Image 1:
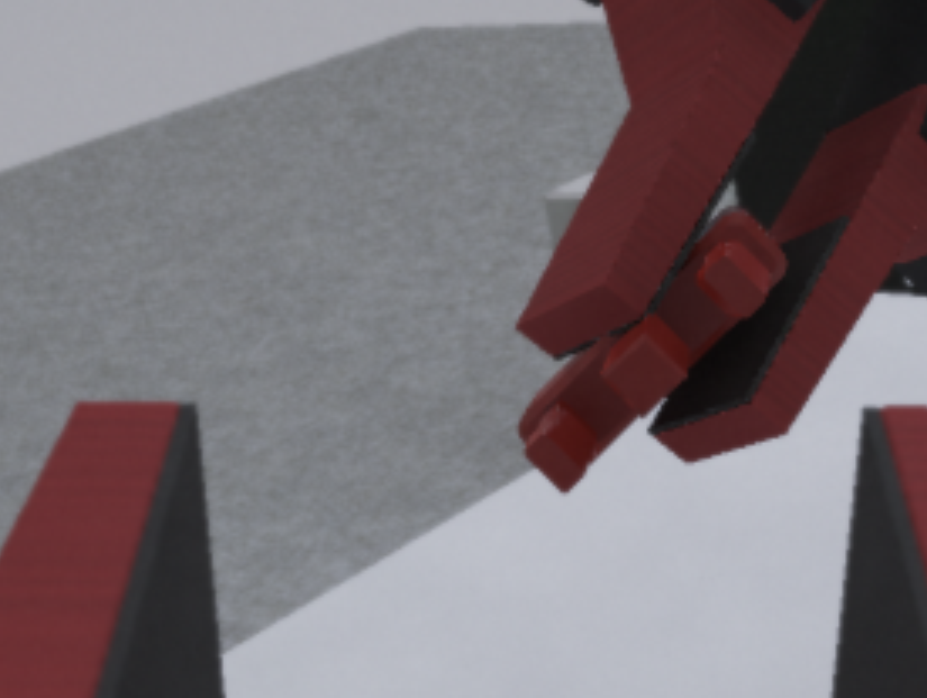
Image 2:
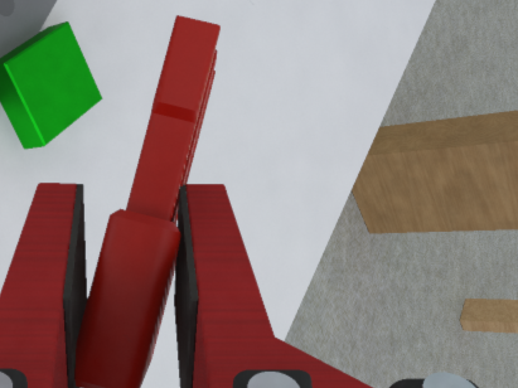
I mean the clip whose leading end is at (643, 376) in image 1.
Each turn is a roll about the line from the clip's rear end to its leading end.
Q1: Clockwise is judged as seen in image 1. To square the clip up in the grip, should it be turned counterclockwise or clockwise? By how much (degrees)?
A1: Counterclockwise, 5°
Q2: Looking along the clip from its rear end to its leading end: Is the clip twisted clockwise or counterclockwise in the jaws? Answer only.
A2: Counterclockwise
